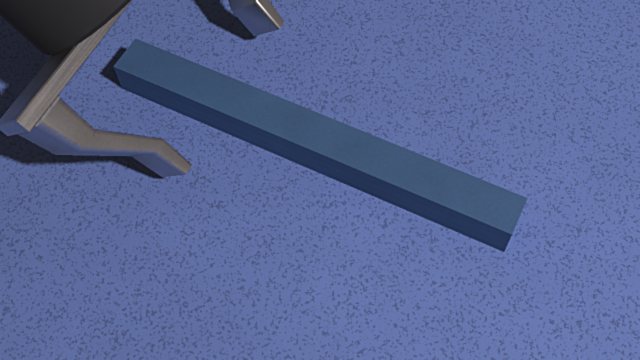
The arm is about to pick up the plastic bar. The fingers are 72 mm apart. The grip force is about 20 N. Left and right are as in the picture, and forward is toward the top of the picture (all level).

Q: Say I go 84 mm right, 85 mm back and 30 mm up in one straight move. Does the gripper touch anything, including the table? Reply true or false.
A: false
